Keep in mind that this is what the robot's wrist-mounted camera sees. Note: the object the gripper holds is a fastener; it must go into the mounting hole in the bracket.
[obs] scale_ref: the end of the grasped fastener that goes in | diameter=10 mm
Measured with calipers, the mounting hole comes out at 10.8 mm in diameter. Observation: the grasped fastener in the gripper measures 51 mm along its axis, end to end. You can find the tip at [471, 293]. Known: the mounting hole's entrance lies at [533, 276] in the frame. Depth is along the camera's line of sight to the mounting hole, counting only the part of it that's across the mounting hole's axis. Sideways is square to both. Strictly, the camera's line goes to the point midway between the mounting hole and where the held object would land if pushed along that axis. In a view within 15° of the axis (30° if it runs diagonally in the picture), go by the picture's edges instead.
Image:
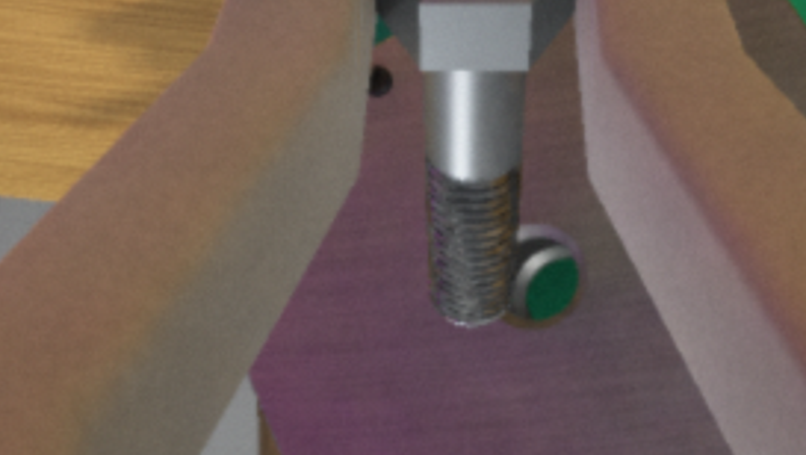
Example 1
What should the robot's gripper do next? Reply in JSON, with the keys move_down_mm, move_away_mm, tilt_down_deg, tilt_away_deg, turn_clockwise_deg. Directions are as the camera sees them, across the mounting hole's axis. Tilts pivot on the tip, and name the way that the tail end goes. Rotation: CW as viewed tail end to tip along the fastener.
{"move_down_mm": -5.3, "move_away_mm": -2.2, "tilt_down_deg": 32, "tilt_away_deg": -1, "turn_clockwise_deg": 0}

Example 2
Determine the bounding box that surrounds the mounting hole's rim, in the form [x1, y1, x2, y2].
[491, 234, 576, 319]

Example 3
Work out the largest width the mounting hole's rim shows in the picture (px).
87

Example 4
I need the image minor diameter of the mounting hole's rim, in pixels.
83

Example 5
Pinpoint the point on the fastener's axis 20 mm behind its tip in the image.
[473, 180]

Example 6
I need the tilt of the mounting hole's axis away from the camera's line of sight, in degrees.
15.8

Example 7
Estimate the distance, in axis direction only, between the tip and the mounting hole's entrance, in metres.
0.0114

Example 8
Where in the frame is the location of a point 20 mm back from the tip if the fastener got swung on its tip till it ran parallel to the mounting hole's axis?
[415, 266]

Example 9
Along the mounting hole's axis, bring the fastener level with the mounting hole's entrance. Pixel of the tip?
[497, 305]
